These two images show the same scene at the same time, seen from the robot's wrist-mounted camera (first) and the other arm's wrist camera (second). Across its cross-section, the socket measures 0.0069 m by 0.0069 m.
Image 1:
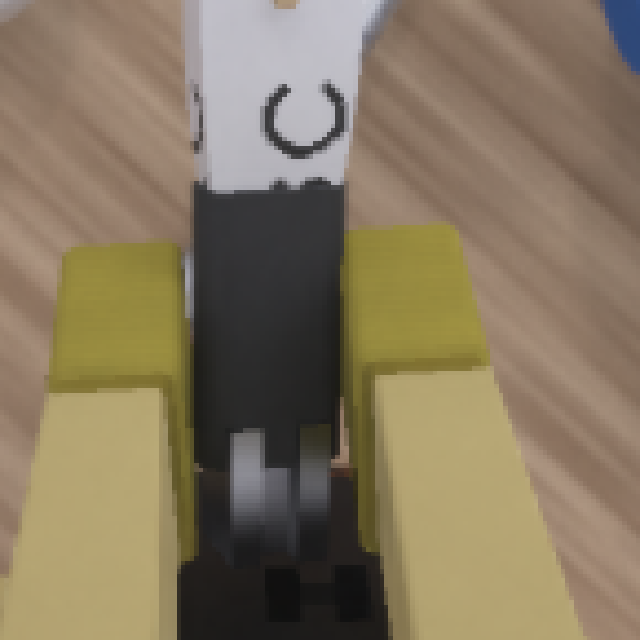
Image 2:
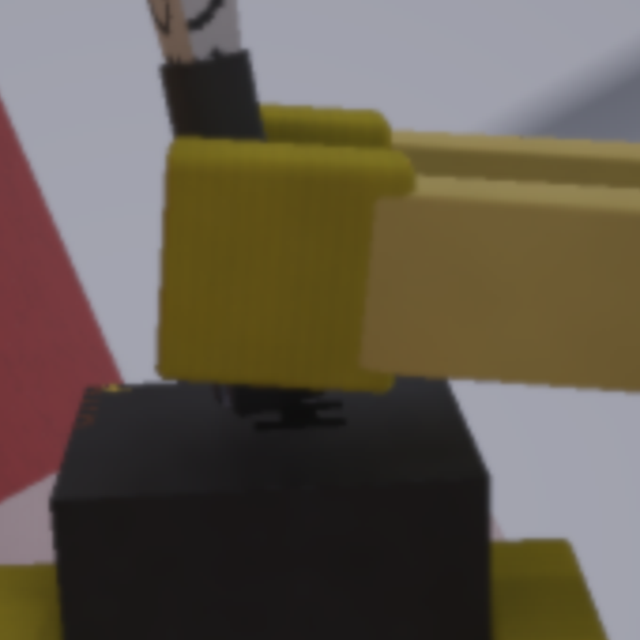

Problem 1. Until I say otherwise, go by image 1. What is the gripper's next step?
Tilt the grasped fitting's rear end 2° left and 8° towards the camera, pivoting on its leading end. Roll it 16° clockwise, as seen from its rear end. Shift the grasped fitting 3.6 mm right and 2.1 mm towards the camera. Then push it straight in.
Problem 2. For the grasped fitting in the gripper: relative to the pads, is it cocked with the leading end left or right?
left
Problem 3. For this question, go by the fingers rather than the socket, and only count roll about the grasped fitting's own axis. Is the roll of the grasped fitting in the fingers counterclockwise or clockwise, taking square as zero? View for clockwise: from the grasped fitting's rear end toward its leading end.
counterclockwise
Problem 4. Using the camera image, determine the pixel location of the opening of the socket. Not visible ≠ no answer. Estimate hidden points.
[318, 593]
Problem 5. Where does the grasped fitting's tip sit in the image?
[263, 546]
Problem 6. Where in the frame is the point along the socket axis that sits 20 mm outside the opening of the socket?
[314, 317]
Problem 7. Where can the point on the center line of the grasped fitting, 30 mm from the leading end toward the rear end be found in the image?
[271, 102]
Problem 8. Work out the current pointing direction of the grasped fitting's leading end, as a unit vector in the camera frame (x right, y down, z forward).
[0.00, 0.97, 0.25]
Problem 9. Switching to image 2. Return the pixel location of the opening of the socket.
[298, 415]
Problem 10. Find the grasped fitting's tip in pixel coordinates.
[270, 399]
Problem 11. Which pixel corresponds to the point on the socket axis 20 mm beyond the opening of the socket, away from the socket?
[287, 149]
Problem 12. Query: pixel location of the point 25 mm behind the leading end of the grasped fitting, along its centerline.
[201, 54]
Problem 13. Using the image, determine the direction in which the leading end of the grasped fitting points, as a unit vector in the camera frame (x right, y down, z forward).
[0.21, 0.93, 0.32]
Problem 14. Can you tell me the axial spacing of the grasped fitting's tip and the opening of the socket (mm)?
2.4 mm
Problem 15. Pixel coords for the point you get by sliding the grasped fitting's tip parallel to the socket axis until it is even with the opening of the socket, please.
[271, 430]
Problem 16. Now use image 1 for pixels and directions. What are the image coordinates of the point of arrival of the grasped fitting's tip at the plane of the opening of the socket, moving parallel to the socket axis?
[264, 577]
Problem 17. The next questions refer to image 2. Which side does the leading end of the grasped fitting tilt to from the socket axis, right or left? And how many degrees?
right, 8°
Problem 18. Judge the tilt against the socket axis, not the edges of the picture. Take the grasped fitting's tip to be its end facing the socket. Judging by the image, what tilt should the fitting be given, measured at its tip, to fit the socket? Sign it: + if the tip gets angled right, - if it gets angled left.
-8°
